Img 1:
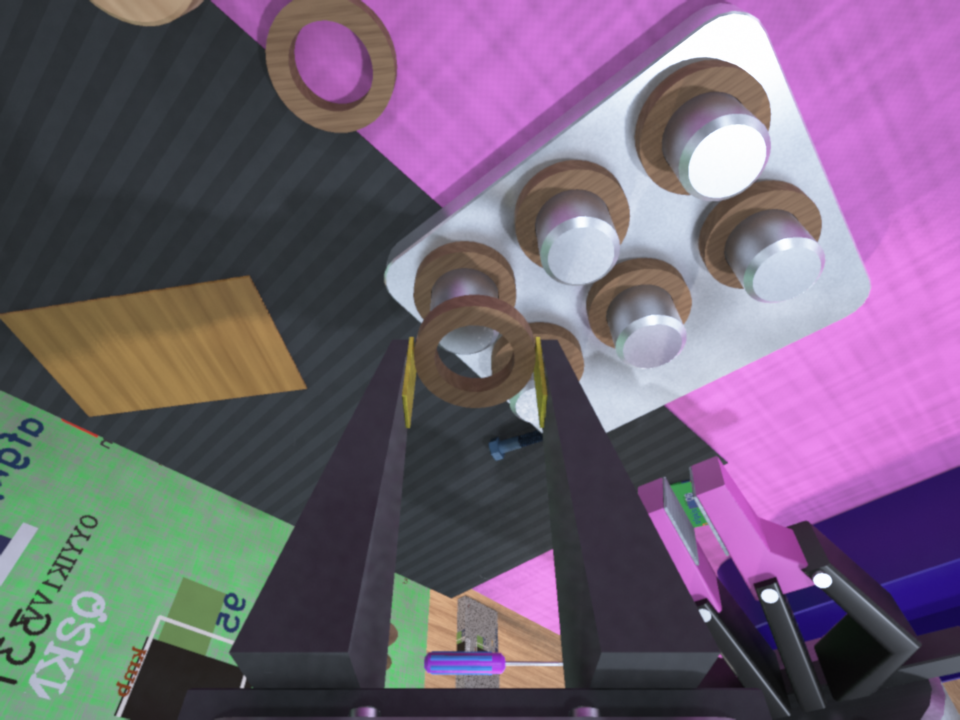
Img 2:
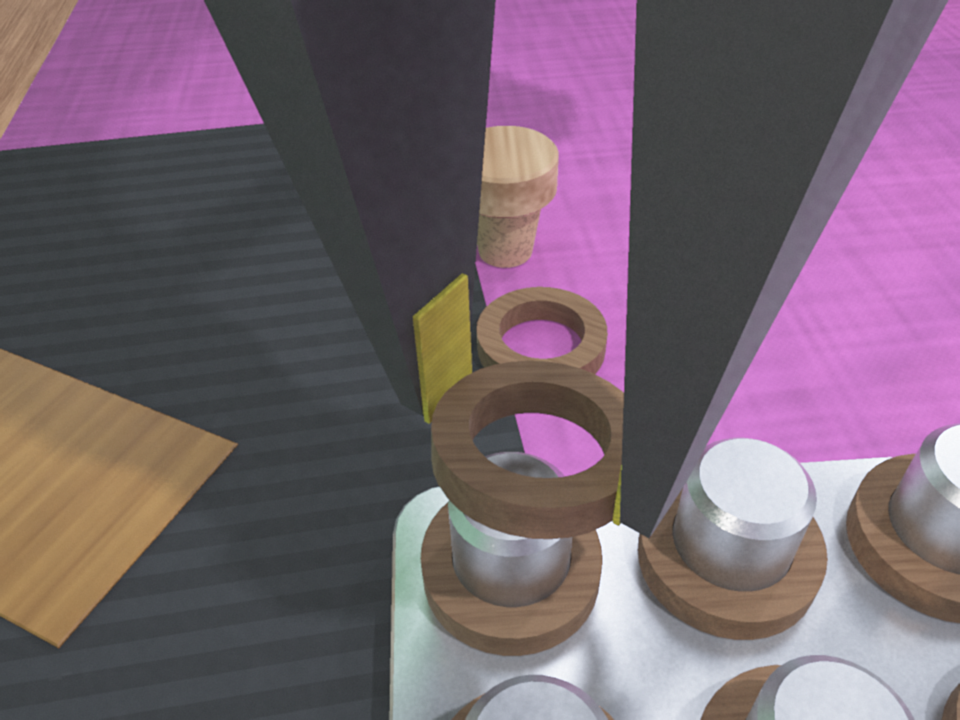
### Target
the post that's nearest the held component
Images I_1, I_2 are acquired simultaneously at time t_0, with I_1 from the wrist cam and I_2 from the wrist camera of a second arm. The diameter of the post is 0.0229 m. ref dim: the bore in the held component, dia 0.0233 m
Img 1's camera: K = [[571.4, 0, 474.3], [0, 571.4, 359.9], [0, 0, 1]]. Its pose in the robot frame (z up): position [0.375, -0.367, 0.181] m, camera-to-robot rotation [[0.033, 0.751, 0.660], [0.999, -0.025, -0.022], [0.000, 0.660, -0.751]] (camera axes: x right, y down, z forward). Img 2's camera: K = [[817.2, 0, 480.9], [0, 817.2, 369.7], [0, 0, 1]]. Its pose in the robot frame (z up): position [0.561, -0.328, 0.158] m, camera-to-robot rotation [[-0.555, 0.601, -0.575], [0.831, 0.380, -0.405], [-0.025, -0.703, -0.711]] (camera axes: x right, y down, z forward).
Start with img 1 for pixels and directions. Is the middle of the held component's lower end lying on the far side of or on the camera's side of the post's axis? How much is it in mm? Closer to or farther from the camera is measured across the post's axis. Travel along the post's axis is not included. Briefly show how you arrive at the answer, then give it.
Img 1: leading end at [475, 346], post at [464, 331]
Img 2: leading end at [536, 458], post at [511, 494]
Let g be the gap along the axis, d the offset away from img 1's camera, and s the offset to the right in img 1
s ≈ 3.5 mm
In img 1 it looks 4.5 mm out along the axis: 0.62 g + 0.78 d - 0.01 s = 4.5
In img 2 it looks 6.0 mm out along the axis: 0.59 g - 0.66 d - 0.46 s = 6.0
Solving: g = 10.3 mm, d = -2.3 mm
Answer: 2.3 mm to the camera's side

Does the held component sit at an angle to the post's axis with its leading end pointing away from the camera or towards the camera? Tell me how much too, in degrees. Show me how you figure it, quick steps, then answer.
If it were straight, the held component would be seen about 40° from end-on
It's seen about 32° from end-on
Its tail end leans 40 - 32 = 8° towards the camera, so its leading end points away from the camera
Answer: 8° away

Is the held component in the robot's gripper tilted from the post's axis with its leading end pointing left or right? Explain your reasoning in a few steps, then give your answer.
Leading end at [475, 346]
10 mm back along its center line: [474, 365]
If it were straight, that would be at [475, 368]
The difference has a component of 1.0 px left
At about 3.47 px/mm, that's 1.0 / 3.47 = 0.3 mm
Its tail end leans asin(0.3 / 10) = 2° that way, so its leading end points right
Answer: Right
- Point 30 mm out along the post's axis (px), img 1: [462, 398]
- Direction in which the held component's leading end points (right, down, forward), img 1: [0.03, -0.55, 0.83]
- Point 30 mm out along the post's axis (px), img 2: [511, 377]
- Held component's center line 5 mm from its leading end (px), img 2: [538, 437]
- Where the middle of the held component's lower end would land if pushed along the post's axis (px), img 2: [535, 494]
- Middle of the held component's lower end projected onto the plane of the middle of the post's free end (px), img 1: [475, 325]

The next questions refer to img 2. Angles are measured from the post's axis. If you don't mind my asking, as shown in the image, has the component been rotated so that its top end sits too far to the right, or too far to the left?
Its top end sits 3° too far to the right.

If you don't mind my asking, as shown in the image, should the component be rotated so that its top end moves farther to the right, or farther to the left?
Its top end should move 3° farther to the left.
